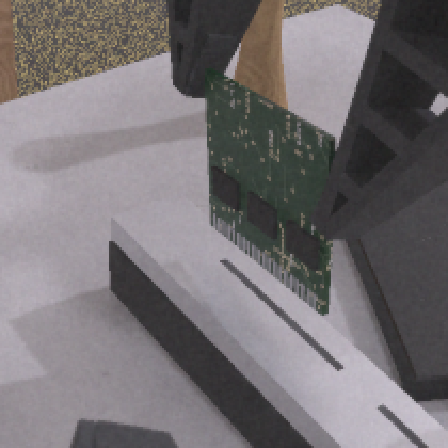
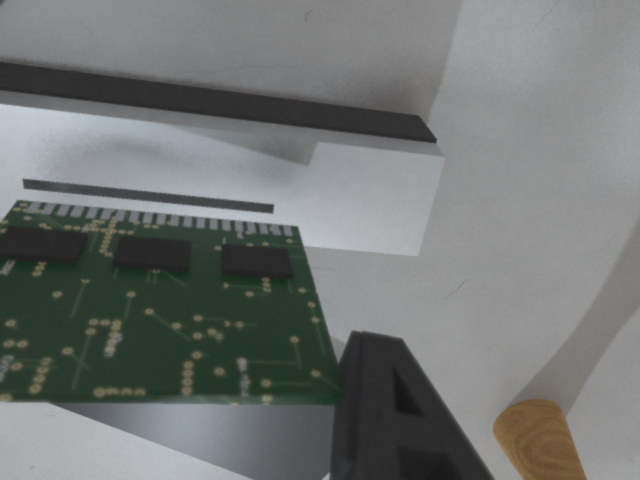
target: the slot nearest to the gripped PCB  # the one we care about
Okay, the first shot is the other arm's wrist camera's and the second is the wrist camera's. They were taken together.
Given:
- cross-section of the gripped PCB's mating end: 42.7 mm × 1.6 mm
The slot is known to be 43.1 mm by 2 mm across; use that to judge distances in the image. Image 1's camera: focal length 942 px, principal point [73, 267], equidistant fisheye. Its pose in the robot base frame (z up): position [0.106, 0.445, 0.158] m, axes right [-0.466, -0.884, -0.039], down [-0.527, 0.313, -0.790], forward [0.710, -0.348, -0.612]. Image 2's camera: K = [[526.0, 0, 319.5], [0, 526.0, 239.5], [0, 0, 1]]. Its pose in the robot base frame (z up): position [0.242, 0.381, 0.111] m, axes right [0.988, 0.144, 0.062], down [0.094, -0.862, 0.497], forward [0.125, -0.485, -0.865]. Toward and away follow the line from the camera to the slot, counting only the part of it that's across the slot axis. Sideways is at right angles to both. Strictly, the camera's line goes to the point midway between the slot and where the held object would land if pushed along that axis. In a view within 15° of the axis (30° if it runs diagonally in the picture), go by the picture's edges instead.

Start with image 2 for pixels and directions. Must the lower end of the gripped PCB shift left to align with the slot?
yes
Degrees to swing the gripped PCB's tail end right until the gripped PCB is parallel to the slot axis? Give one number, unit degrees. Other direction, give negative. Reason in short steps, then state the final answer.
Leading end at [166, 217]
30 mm back along its center line: [145, 340]
If it were straight, that would be at [114, 342]
The difference has a component of 26.9 px right
At about 9.34 px/mm, that's 26.9 / 9.34 = 2.9 mm
Its tail end leans asin(2.9 / 30) = 6° that way, so its leading end points left
Answer: -6
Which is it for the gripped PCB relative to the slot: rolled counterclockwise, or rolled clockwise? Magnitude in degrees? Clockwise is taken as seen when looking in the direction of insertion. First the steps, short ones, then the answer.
Across its leading end, its midline runs from [20, 204] to [295, 229]
Matched to the slot, that would run from [20, 210] to [296, 223]
So it's rolled about 3° clockwise
Answer: 3° clockwise
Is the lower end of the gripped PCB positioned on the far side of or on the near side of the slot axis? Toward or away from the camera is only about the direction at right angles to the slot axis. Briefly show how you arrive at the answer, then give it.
Image 2: leading end at [166, 217], slot at [152, 196]
Image 1: leading end at [265, 266], slot at [278, 311]
Let g be the gap along the axis, d the offset away from image 2's camera, and s the offset to the right in image 2
s ≈ 3.5 mm
In image 2 it looks 2.0 mm out along the axis: 0.48 g + 0.88 d - 0.03 s = 2.0
In image 1 it looks 9.1 mm out along the axis: 0.77 g + 0.23 d + 0.6 s = 9.1
Solving: g = 10.0 mm, d = -3.1 mm
Answer: near side
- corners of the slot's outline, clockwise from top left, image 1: [219, 261], [226, 258], [345, 367], [337, 371]
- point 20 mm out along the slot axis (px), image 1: [288, 237]
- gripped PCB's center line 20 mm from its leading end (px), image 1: [265, 183]
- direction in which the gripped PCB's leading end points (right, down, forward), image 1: [0.10, 0.84, 0.54]
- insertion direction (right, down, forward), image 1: [0.04, 0.79, 0.61]
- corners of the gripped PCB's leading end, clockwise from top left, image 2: [19, 199], [296, 225], [294, 233], [20, 208]
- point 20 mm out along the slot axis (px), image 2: [122, 256]
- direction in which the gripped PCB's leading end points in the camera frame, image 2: [-0.17, -0.49, 0.85]
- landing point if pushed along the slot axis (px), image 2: [177, 191]
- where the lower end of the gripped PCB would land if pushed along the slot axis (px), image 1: [261, 302]
